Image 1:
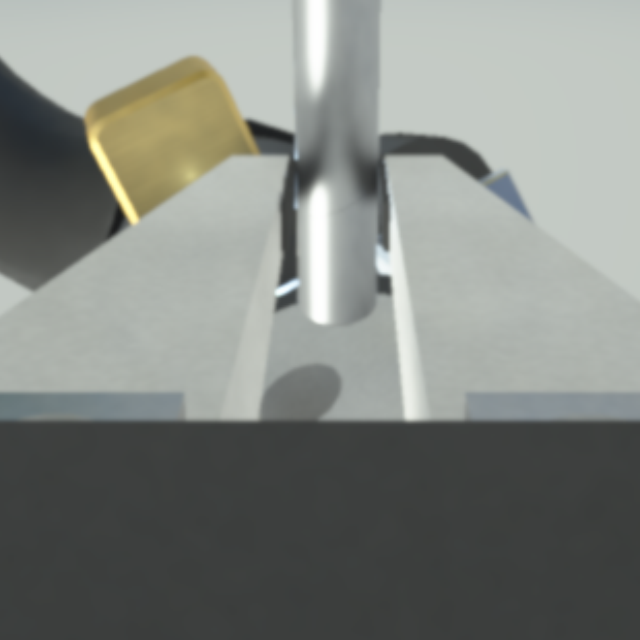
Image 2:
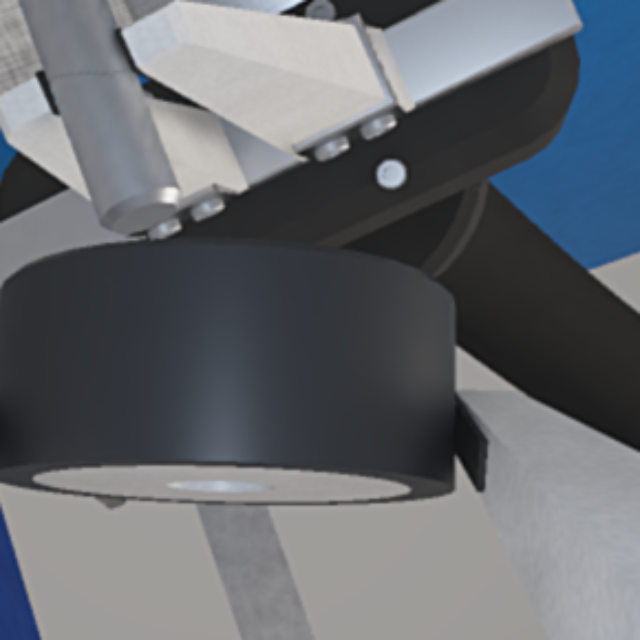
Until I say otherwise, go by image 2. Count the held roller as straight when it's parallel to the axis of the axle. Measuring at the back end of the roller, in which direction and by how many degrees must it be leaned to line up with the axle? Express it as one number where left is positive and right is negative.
-22°

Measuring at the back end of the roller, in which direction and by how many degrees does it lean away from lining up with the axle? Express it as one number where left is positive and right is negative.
+22°

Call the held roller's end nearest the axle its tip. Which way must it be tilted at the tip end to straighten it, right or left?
left

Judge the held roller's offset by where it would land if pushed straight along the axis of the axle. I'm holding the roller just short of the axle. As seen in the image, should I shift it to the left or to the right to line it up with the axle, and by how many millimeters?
To the left, 4.7 mm

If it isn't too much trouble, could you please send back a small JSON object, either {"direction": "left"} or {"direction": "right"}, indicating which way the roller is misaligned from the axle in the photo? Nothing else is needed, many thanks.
{"direction": "right"}

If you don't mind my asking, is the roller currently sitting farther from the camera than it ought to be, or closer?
farther
